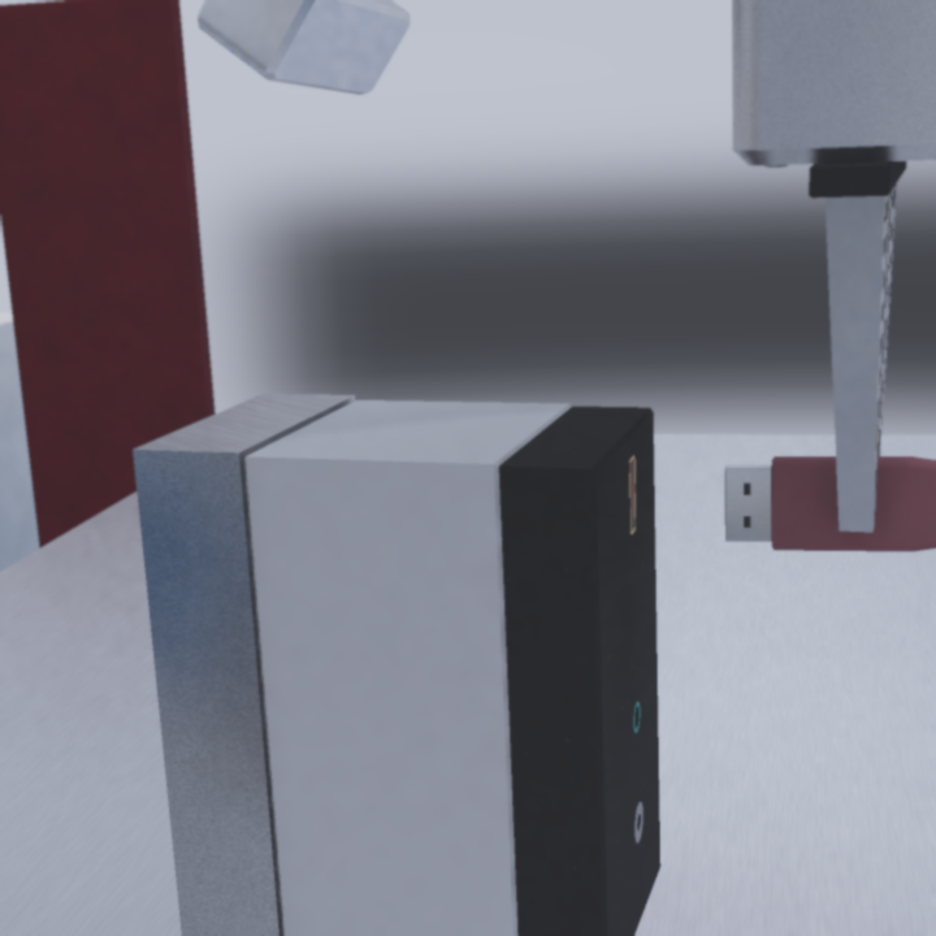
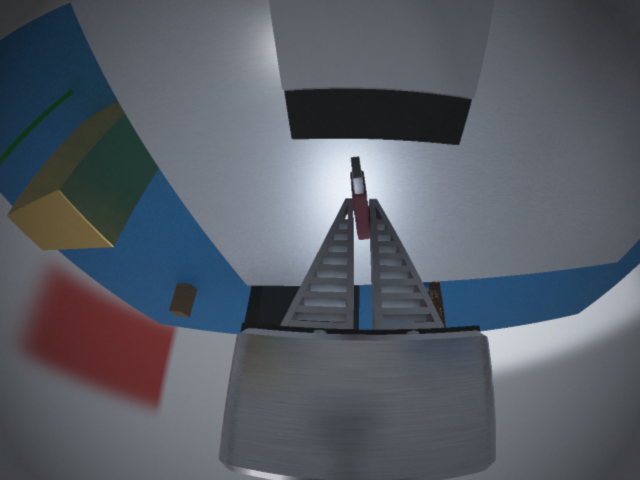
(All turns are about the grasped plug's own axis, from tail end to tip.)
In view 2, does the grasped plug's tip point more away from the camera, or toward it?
toward

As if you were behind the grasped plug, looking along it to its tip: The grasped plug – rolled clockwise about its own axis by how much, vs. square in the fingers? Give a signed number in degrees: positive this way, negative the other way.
2.6
